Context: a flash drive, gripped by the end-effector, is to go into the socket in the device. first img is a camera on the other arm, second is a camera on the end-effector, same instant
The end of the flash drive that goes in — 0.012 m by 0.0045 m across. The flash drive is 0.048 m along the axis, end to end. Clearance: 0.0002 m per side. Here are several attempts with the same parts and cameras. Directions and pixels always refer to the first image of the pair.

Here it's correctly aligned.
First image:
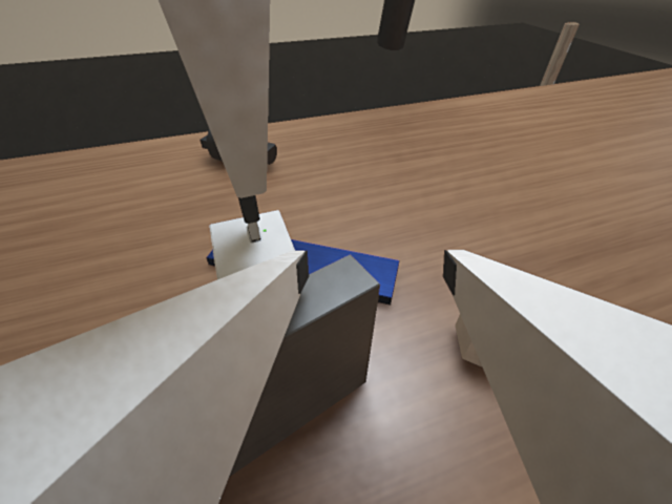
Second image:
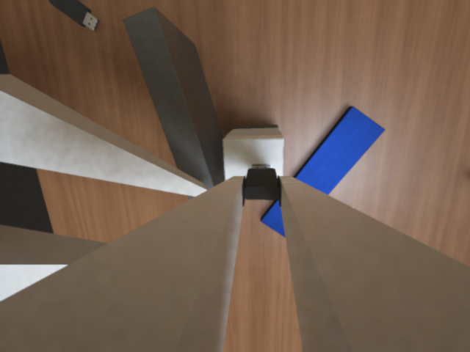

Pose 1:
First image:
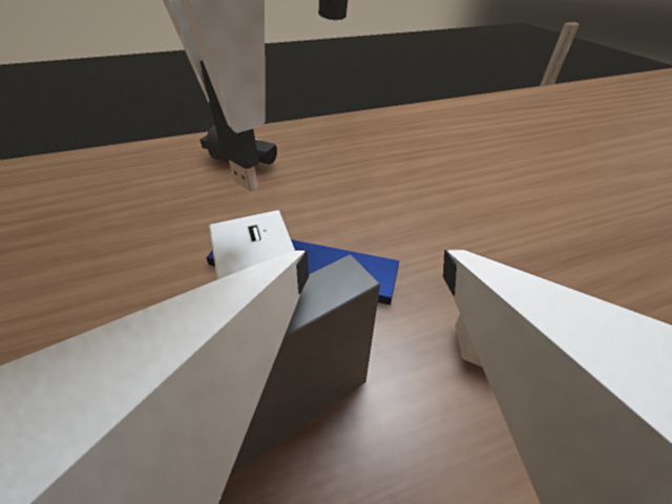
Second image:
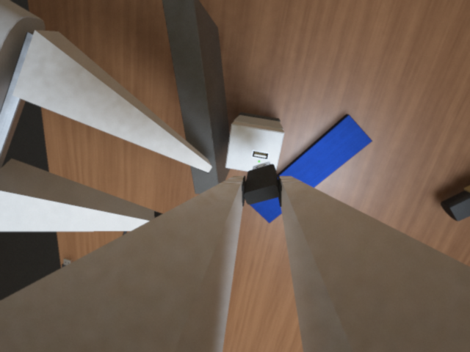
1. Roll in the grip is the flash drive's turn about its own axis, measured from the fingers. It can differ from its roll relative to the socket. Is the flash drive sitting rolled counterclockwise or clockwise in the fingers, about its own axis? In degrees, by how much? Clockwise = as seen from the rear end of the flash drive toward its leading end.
17 degrees counterclockwise

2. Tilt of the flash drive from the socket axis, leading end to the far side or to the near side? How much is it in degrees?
0 degrees

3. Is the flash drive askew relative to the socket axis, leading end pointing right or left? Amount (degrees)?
0 degrees

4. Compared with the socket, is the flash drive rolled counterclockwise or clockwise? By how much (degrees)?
28 degrees counterclockwise
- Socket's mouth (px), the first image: [254, 233]
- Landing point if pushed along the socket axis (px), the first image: [255, 230]
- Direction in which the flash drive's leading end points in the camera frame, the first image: [0.00, 0.72, 0.69]

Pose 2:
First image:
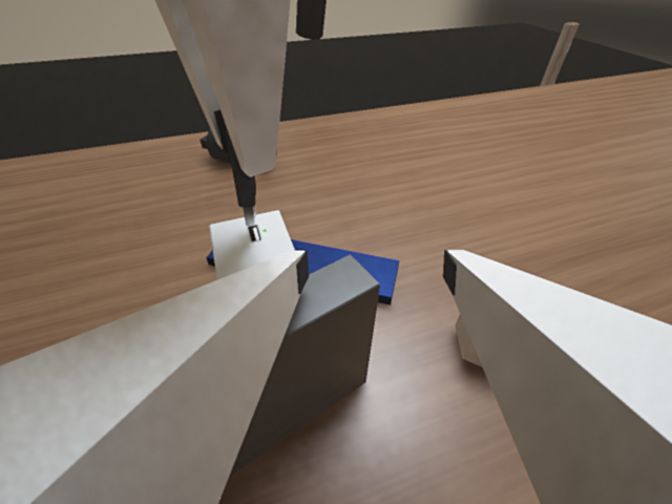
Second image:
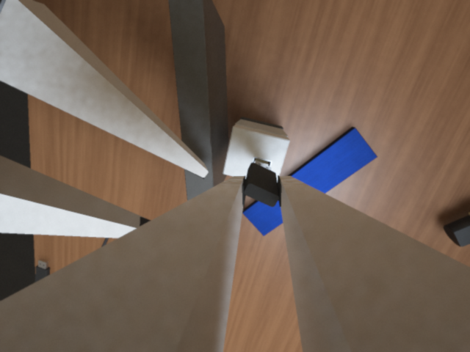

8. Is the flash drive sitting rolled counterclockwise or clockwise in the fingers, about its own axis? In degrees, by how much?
26 degrees clockwise

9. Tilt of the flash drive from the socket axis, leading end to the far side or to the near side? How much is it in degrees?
0 degrees

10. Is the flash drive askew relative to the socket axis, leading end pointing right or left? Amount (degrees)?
3 degrees left

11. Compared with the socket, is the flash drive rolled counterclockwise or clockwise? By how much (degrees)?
12 degrees clockwise
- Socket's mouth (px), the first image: [254, 233]
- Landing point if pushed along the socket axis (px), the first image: [254, 233]
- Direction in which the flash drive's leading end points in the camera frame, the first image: [-0.05, 0.73, 0.68]

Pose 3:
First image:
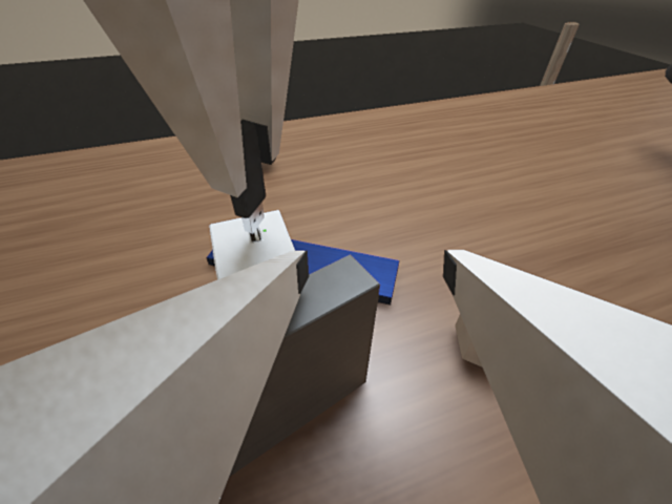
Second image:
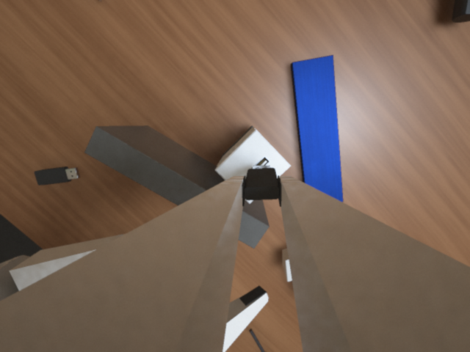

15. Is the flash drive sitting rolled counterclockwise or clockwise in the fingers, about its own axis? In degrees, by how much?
2 degrees counterclockwise

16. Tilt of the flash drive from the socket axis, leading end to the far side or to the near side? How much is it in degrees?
6 degrees to the far side

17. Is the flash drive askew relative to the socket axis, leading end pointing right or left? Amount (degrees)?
0 degrees

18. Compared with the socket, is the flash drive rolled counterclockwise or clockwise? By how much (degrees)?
41 degrees clockwise
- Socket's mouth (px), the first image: [254, 233]
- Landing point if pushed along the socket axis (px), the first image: [256, 233]
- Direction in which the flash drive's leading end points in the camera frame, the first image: [-0.04, 0.65, 0.76]

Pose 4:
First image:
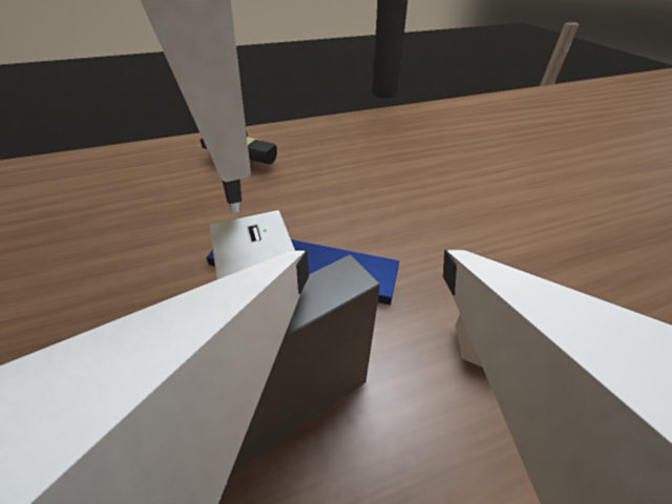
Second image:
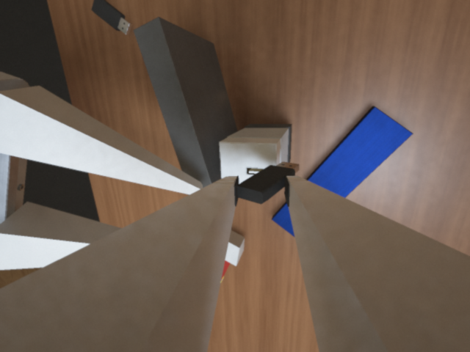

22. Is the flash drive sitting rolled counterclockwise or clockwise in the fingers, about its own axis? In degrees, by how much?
2 degrees counterclockwise

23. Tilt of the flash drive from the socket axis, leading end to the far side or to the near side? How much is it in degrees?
20 degrees to the far side

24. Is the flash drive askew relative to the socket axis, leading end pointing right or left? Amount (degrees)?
4 degrees left

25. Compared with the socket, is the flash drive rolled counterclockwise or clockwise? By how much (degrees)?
1 degree counterclockwise
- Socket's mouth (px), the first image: [254, 233]
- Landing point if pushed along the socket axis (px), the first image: [234, 207]
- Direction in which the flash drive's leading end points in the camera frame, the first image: [-0.19, 0.46, 0.87]

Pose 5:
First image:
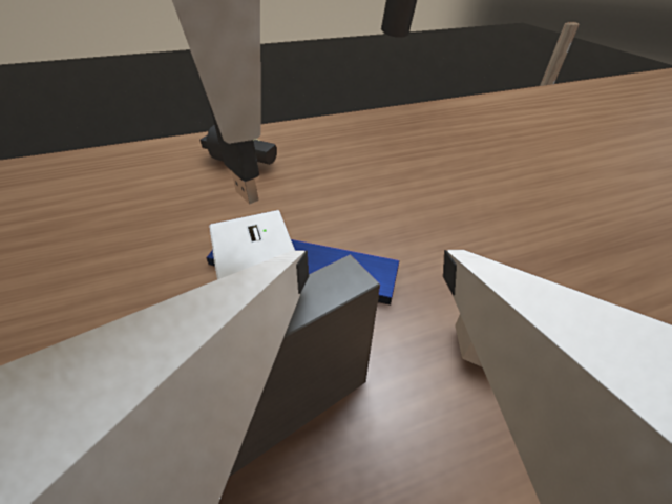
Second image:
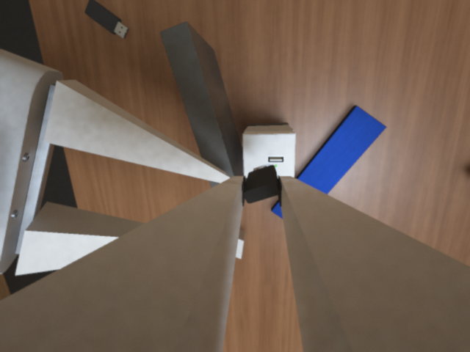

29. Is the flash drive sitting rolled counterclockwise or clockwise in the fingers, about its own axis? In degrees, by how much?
19 degrees counterclockwise

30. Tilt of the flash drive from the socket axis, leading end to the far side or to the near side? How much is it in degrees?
0 degrees

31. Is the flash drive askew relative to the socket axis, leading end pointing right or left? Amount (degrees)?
0 degrees

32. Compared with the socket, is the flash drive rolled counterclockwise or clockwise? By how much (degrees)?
19 degrees counterclockwise
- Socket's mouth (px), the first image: [254, 233]
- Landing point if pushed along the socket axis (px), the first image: [258, 246]
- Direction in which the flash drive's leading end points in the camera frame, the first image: [0.00, 0.72, 0.69]
